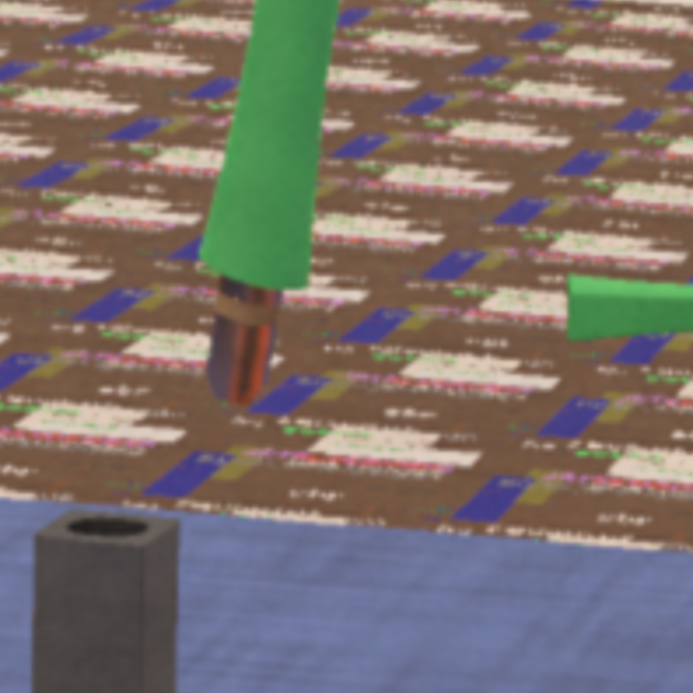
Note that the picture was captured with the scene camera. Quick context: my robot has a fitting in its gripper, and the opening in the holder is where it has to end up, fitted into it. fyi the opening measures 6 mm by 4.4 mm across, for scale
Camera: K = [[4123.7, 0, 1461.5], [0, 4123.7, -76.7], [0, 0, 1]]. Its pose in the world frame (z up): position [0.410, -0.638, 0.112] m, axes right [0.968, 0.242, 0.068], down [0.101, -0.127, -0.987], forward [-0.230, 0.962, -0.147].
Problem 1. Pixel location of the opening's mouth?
[107, 527]

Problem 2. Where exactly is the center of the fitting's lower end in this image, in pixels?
[233, 397]

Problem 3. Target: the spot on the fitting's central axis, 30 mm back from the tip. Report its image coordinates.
[287, 60]

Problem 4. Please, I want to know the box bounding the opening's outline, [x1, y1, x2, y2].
[67, 517, 147, 536]

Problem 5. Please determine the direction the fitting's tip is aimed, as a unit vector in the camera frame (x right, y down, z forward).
[-0.22, 0.95, 0.23]

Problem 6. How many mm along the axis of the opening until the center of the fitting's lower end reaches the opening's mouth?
2 mm

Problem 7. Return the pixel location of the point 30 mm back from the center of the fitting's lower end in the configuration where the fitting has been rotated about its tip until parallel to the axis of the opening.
[242, 45]

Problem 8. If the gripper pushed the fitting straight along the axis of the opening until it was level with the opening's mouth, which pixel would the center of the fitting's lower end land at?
[232, 424]

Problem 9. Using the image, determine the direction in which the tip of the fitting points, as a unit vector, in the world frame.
[-0.17, 0.05, -0.99]

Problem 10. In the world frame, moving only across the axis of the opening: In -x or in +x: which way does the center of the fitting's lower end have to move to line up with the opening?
+x

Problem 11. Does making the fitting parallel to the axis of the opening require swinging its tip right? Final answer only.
yes

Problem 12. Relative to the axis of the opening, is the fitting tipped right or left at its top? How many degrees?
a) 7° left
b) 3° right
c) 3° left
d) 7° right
d

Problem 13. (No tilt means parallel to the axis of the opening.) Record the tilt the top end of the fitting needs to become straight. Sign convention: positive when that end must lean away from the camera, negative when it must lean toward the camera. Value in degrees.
7°

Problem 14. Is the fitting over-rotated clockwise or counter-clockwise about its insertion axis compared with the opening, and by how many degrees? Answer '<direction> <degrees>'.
clockwise 20

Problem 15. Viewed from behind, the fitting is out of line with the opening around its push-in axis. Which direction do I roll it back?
Counterclockwise

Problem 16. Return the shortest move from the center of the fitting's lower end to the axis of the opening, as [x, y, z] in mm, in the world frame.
[6.3, -28.9, 0.0]

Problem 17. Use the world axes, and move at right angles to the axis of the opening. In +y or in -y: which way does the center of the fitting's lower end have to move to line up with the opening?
-y

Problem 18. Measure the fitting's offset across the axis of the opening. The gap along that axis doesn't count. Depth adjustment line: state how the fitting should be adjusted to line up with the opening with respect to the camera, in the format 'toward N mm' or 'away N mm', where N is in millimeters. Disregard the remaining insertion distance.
toward 28 mm

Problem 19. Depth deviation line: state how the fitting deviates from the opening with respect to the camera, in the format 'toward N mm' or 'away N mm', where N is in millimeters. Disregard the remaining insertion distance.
away 28 mm
